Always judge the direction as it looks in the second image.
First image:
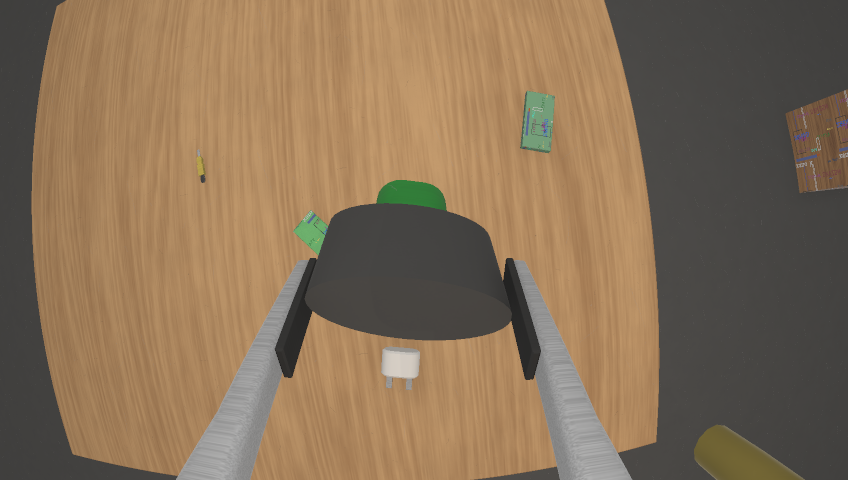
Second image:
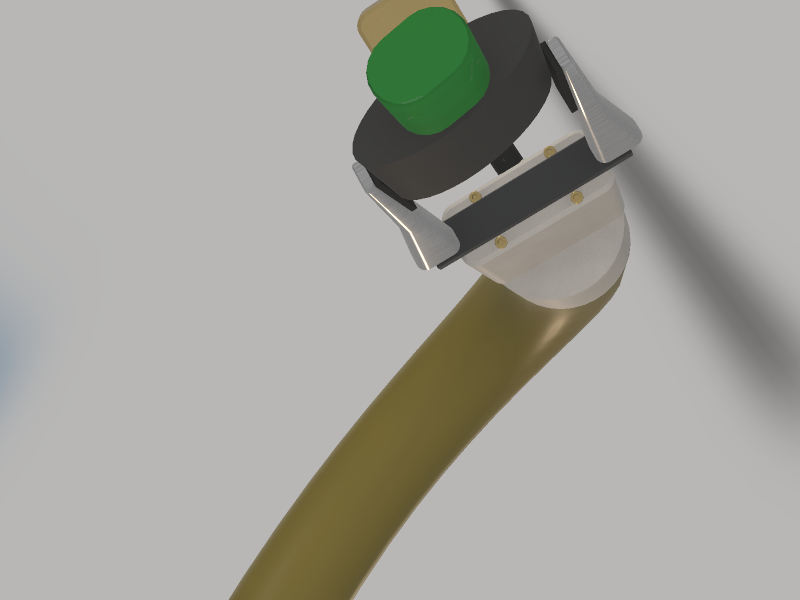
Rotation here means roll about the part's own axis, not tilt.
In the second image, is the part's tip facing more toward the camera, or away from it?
toward
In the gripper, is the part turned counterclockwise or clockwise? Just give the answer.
counterclockwise
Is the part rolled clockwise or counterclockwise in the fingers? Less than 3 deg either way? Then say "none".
counterclockwise
